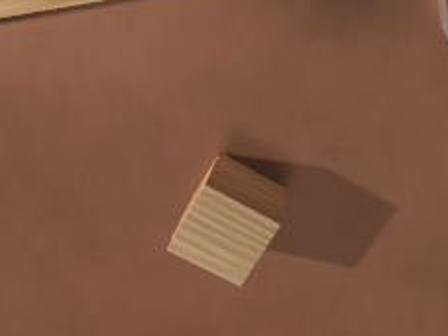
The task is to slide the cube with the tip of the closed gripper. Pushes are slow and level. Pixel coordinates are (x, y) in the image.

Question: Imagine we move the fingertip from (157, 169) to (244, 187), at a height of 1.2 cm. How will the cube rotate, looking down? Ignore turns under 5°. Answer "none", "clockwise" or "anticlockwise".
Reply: clockwise
